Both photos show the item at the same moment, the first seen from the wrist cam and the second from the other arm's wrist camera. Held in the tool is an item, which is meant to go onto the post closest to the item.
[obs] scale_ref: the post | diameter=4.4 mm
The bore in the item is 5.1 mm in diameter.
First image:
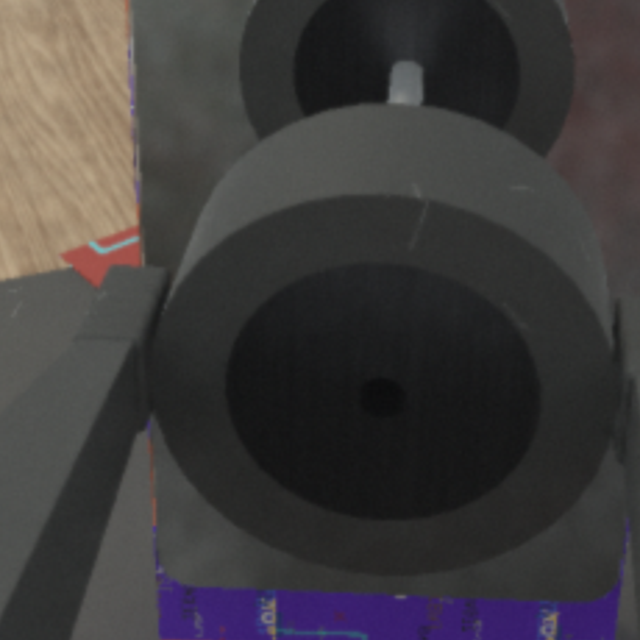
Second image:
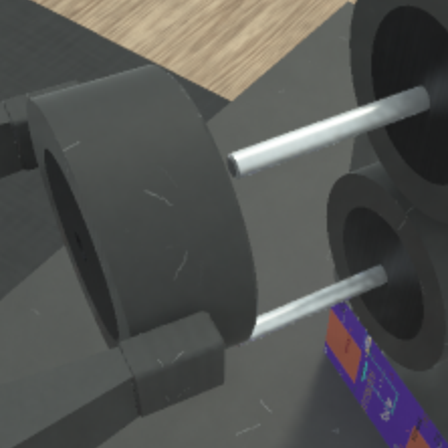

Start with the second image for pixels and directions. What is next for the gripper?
Shift the item 4.2 mm up in the image and 4.2 mm toward the camera. Then guide it straight on.
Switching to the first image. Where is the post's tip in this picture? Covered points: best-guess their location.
x=396, y=213
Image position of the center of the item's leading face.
x=396, y=286
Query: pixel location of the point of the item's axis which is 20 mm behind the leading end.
x=382, y=393
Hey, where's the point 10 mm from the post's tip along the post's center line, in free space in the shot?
x=393, y=258
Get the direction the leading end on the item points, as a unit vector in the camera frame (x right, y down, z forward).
[0.05, -0.41, 0.91]
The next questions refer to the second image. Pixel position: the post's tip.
x=231, y=167
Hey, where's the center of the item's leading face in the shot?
x=197, y=206
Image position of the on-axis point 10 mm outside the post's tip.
x=176, y=187
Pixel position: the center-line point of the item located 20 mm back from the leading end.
x=84, y=245
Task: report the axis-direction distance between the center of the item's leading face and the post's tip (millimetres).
6.7 mm
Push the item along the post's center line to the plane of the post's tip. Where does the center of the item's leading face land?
x=232, y=193
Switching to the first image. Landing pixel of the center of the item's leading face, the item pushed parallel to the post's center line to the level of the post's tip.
x=398, y=255
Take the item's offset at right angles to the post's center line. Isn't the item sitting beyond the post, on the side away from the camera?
Yes
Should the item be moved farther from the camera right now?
No
